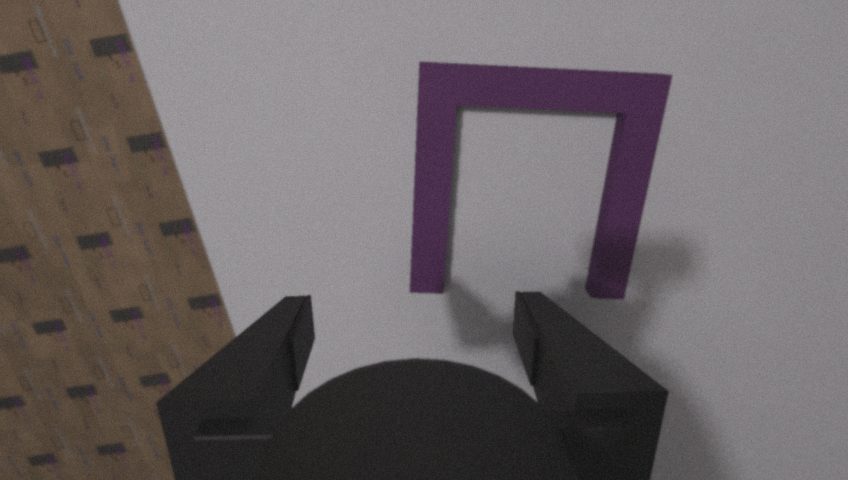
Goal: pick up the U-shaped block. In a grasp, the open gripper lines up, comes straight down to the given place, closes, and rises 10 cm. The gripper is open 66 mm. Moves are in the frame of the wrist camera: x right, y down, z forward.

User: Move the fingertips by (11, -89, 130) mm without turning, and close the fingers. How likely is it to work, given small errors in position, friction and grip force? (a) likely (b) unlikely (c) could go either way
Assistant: a

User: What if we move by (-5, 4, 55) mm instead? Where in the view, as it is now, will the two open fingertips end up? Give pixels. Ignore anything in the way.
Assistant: (329, 307) and (480, 304)

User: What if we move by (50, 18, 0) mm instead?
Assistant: (465, 372) and (664, 368)
